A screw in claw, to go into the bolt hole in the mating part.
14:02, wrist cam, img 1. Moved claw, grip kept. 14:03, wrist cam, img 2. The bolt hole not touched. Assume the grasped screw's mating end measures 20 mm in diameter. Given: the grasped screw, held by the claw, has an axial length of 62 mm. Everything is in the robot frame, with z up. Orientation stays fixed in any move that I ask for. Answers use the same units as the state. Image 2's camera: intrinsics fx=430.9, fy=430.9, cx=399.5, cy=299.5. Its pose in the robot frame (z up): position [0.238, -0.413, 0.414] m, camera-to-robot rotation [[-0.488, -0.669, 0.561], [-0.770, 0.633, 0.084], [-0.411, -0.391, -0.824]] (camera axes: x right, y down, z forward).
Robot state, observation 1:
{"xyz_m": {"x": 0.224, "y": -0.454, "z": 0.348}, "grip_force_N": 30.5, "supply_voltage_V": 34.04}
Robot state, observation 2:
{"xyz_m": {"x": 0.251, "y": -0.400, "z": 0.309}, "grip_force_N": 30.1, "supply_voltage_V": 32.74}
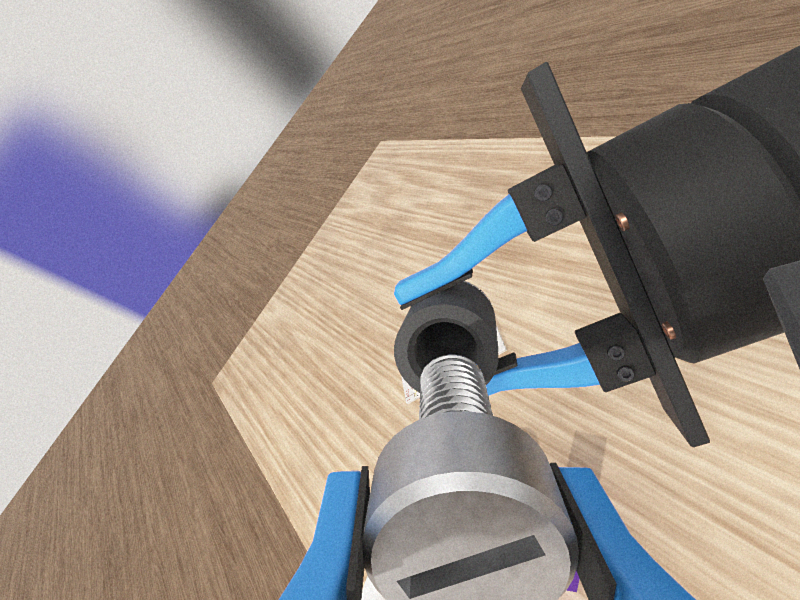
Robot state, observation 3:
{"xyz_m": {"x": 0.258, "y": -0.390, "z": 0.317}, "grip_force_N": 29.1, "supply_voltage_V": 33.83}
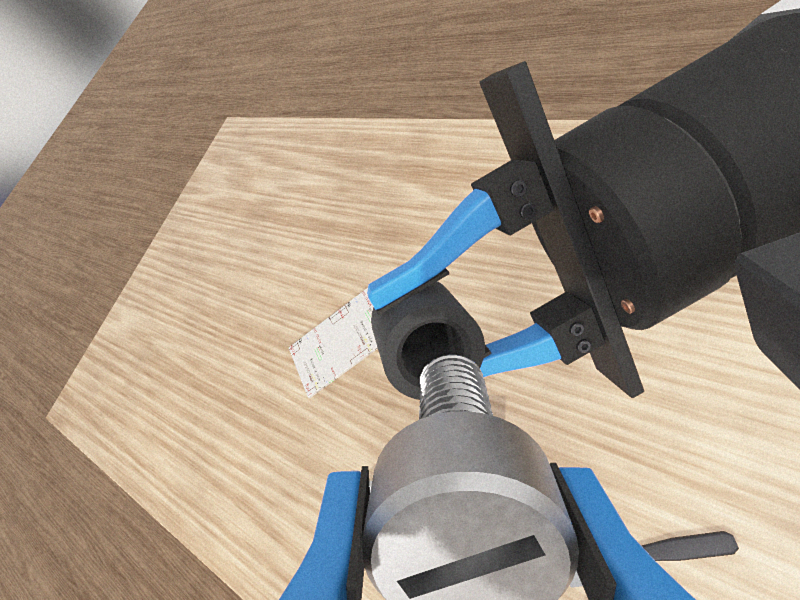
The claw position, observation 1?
{"x": 0.224, "y": -0.454, "z": 0.348}
